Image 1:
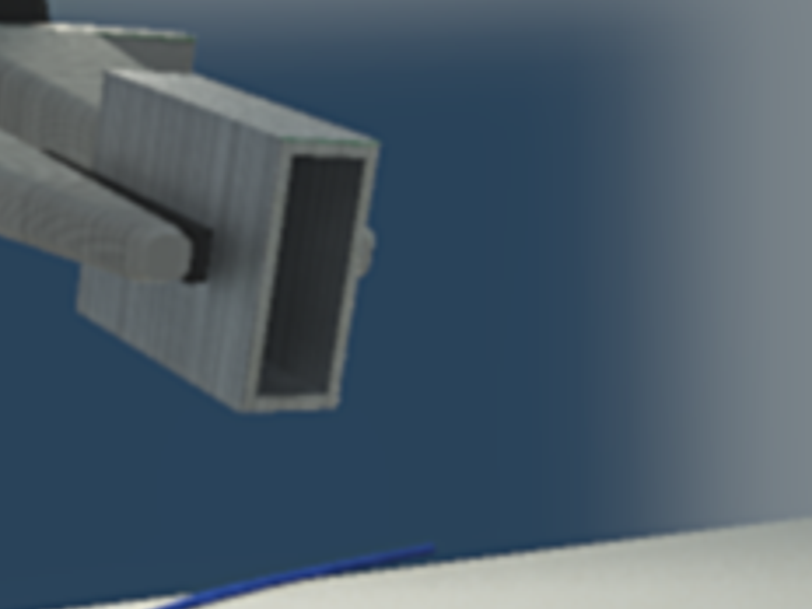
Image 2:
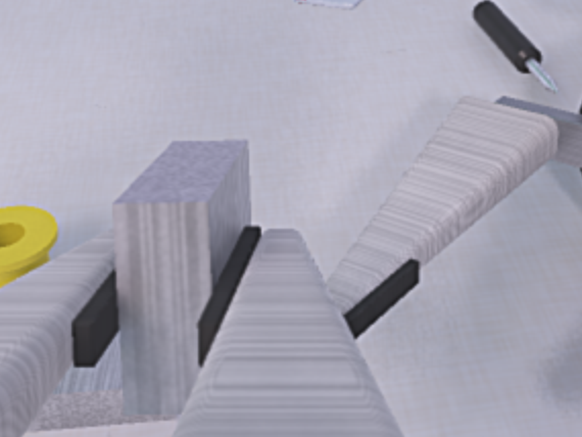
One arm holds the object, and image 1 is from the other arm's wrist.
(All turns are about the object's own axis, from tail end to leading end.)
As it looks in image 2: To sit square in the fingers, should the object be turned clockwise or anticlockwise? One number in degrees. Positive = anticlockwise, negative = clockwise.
-1
